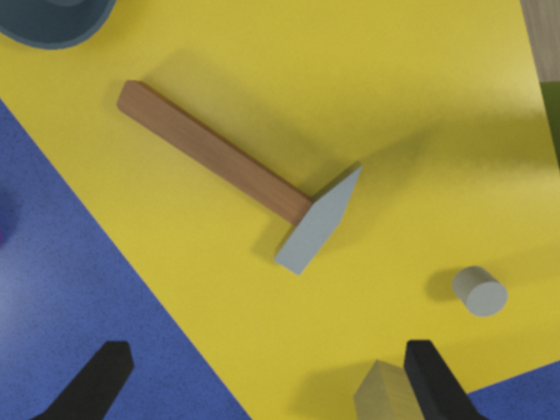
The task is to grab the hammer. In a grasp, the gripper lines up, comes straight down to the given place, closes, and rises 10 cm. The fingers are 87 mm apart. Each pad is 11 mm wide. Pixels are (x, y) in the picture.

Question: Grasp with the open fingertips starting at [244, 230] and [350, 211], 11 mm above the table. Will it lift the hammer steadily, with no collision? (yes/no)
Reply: yes
